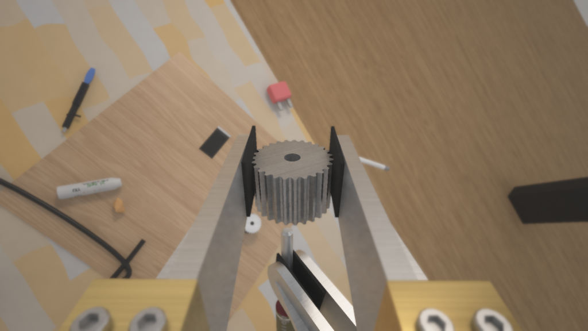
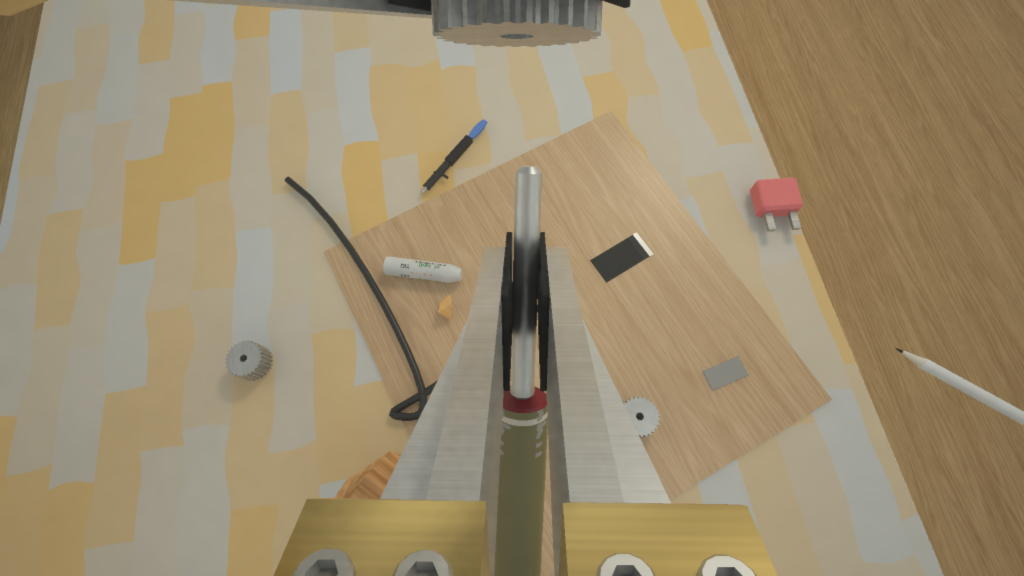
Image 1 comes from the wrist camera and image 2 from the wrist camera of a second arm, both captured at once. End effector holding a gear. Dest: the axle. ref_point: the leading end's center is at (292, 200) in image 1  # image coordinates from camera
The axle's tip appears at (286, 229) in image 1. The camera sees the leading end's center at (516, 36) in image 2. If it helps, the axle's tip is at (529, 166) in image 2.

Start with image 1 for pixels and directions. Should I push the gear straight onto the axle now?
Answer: No. Shift the gear 2.6 mm left and 9.0 mm farther from the camera. Then guide it straight on.
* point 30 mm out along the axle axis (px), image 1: (286, 176)
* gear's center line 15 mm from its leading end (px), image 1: (292, 168)
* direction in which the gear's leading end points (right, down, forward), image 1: [0.01, 0.86, 0.51]
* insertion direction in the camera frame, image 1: [-0.01, 0.87, 0.49]
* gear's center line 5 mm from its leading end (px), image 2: (516, 6)
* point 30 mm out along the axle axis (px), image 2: (533, 11)
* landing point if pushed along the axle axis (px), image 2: (514, 170)
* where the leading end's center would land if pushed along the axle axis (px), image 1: (292, 243)
